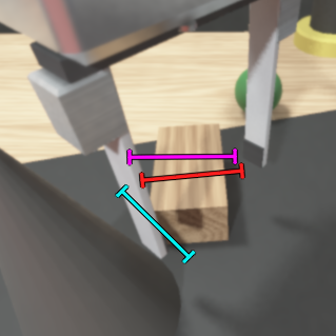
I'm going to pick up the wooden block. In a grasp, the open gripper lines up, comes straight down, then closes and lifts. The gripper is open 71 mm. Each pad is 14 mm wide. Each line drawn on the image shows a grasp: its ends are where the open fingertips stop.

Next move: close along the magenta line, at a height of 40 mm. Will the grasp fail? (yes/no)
yes
